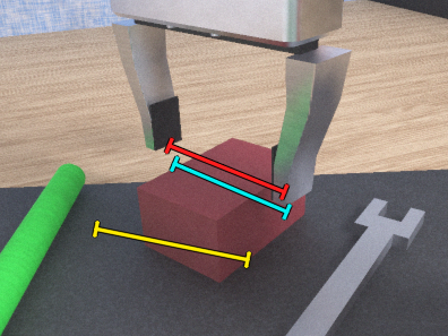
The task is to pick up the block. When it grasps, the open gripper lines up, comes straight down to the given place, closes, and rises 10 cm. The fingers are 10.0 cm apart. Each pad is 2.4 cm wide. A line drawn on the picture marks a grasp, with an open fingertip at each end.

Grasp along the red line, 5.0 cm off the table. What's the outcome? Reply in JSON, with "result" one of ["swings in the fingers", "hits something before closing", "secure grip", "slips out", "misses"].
{"result": "misses"}
